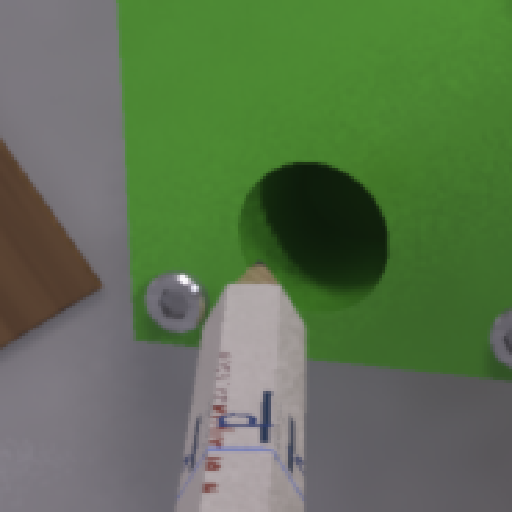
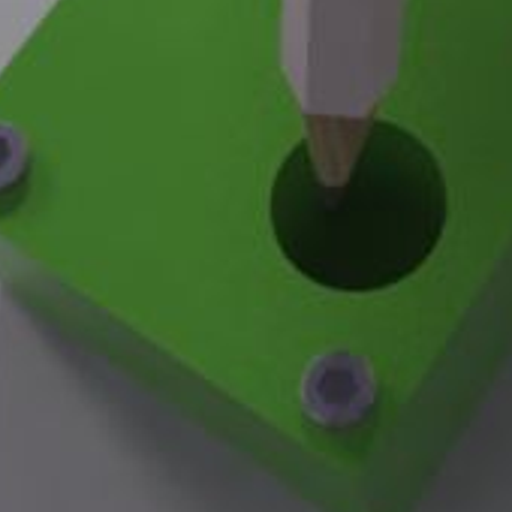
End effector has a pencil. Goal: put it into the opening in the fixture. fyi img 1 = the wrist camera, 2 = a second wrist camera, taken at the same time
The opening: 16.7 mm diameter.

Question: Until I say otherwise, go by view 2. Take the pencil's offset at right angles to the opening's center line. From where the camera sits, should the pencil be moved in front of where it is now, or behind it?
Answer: behind

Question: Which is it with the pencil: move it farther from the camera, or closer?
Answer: Move it farther from the camera, 2 mm.

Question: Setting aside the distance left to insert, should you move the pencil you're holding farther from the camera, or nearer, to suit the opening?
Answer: Farther

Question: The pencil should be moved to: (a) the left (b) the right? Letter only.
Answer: b

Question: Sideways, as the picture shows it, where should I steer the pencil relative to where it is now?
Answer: Further right

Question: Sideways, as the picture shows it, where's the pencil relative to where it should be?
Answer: Too far left

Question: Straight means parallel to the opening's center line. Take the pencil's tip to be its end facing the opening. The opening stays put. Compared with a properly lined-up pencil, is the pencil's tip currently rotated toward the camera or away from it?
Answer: The tip is rotated 11° toward the camera.

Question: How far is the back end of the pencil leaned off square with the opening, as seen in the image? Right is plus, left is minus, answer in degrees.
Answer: 10°
